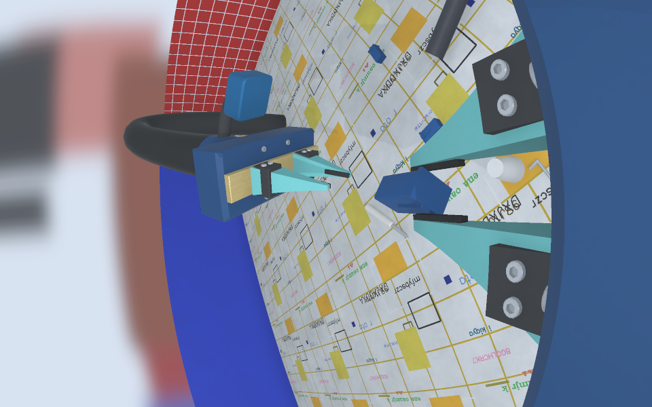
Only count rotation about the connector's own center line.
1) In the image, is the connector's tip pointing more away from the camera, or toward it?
Away
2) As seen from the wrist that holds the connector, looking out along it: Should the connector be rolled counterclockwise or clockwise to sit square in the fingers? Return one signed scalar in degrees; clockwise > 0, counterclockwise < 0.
-31.1
